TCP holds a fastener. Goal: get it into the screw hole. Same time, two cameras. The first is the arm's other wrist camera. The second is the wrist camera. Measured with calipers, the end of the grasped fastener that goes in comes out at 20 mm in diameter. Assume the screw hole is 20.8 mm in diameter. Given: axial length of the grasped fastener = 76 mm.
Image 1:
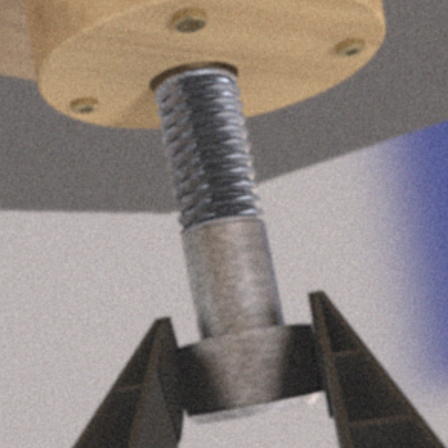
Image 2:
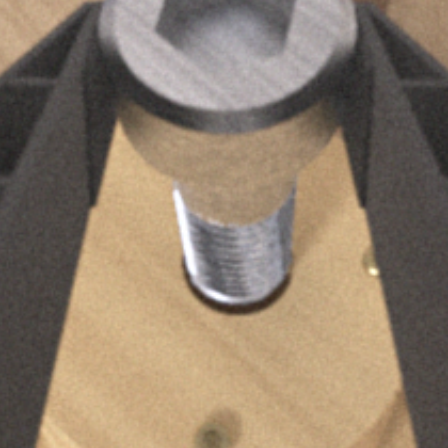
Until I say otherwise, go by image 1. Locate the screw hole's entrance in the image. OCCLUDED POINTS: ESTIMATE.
(194, 79)
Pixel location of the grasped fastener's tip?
(195, 86)
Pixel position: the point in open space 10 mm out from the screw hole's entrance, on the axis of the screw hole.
(201, 122)
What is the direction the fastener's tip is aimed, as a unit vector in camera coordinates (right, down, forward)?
[-0.18, -0.98, 0.09]
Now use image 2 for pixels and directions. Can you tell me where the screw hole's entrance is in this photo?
(238, 262)
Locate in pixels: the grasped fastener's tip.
(237, 253)
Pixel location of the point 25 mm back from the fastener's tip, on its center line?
(235, 195)
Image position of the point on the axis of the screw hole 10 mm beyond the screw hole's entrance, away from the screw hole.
(238, 236)
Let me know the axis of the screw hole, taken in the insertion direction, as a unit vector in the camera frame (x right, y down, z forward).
[-0.01, 0.64, 0.77]
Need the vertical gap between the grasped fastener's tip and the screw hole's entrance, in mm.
1.0 mm
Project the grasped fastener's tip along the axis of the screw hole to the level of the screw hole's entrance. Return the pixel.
(237, 255)
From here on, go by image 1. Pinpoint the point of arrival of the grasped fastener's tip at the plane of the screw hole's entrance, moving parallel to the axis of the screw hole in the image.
(195, 81)
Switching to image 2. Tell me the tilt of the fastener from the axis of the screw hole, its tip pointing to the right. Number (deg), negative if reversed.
+1
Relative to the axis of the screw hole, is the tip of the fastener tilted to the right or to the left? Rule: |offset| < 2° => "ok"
ok
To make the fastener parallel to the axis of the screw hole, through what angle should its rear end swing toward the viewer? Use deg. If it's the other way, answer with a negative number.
-5
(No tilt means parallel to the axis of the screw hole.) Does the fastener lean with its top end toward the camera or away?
toward
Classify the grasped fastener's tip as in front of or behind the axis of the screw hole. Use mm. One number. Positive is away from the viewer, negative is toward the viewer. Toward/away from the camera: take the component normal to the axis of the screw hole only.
+1.4
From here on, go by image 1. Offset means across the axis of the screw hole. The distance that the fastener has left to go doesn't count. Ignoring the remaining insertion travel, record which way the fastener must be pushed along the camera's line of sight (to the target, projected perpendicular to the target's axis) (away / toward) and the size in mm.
Toward, 1.4 mm
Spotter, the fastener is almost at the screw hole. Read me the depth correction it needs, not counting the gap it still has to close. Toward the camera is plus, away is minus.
+1.4 mm
